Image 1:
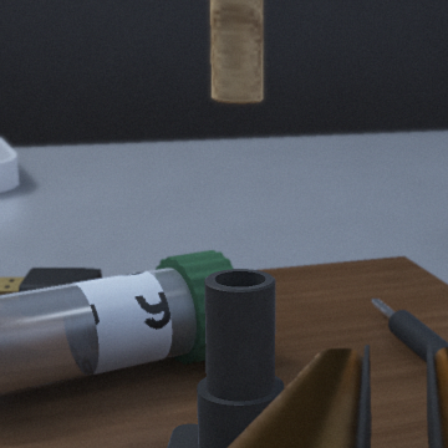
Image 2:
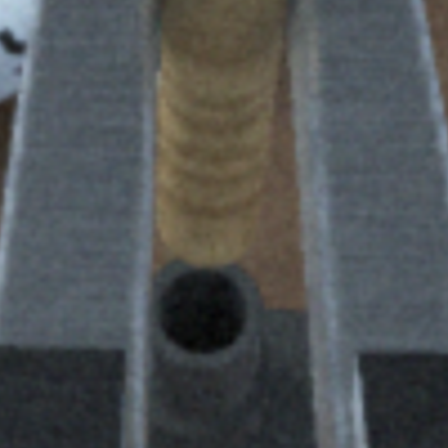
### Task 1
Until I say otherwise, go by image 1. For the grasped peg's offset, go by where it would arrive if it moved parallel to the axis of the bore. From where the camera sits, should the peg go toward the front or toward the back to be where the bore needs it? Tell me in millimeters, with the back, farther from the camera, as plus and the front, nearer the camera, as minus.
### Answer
+1.7 mm
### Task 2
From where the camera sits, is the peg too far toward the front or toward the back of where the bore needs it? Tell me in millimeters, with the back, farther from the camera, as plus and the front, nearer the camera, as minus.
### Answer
-1.7 mm
